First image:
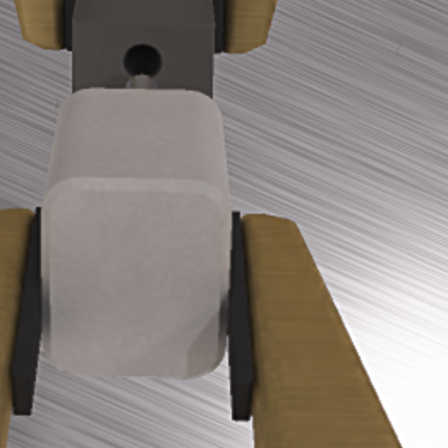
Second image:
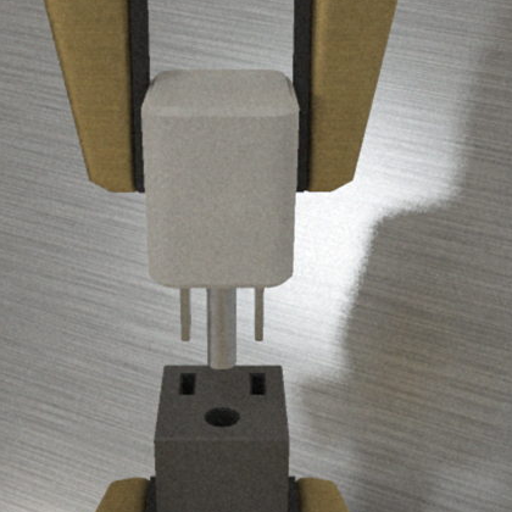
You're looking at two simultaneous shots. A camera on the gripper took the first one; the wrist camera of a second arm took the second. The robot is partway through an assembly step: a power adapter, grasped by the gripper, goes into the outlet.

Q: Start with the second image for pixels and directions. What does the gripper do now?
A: It's lined up and straight, so guide it straight in.
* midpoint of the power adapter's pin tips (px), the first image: [141, 123]
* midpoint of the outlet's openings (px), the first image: [142, 95]
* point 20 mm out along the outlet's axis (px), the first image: [140, 153]
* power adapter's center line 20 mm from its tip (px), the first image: [138, 186]
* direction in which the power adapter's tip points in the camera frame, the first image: [0.02, -0.33, 0.94]
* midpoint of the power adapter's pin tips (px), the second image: [222, 347]
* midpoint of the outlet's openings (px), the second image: [222, 398]
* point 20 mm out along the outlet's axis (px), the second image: [221, 295]
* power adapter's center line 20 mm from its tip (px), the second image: [221, 238]
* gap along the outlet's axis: 10.2 mm
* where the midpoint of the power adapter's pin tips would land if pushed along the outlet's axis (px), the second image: [222, 398]
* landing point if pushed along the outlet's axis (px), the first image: [142, 95]
